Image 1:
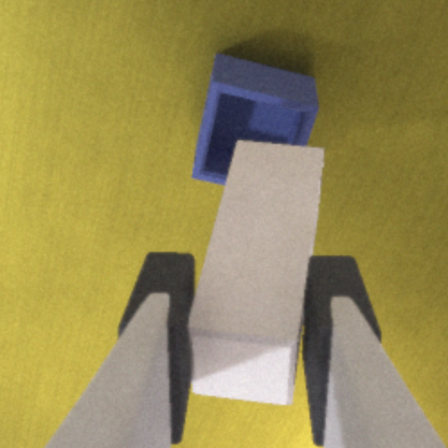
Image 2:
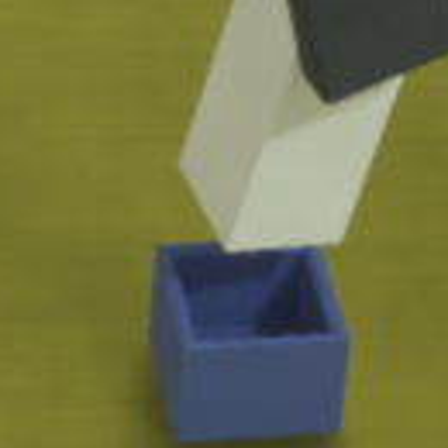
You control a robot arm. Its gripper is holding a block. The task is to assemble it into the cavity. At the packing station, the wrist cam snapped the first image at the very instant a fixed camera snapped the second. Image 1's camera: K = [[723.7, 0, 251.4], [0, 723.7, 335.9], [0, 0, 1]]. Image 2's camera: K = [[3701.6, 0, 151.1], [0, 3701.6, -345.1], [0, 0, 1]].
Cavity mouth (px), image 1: (253, 144)
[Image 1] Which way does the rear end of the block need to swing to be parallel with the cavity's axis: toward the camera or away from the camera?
Toward
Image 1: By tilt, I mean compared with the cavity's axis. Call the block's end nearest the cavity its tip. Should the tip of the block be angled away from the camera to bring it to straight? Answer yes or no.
yes
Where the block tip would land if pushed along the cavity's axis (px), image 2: (252, 263)
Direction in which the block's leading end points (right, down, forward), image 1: [0.15, -0.76, 0.64]
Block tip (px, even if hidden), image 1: (279, 176)
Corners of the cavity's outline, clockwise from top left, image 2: (172, 253), (304, 246), (331, 330), (196, 338)
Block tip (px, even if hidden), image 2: (257, 207)
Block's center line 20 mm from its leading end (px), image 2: (297, 96)
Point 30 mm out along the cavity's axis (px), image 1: (252, 218)
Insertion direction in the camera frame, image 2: [-0.06, 0.88, 0.47]
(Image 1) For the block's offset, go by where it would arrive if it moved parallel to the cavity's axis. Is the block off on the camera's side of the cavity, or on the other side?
the other side
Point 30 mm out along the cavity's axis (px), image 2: (267, 109)
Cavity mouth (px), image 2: (251, 291)
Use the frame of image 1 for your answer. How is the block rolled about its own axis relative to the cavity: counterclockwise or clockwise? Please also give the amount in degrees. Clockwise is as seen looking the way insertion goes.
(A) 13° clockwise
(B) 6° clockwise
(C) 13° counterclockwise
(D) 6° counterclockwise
C
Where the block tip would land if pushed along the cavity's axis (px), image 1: (278, 155)
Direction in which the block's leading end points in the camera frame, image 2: [-0.25, 0.82, 0.52]
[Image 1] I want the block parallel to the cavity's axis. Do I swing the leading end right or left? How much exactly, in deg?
Left, 8°
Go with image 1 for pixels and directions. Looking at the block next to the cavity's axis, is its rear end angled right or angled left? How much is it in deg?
Left, 8°
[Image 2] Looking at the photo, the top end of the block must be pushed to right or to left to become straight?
left
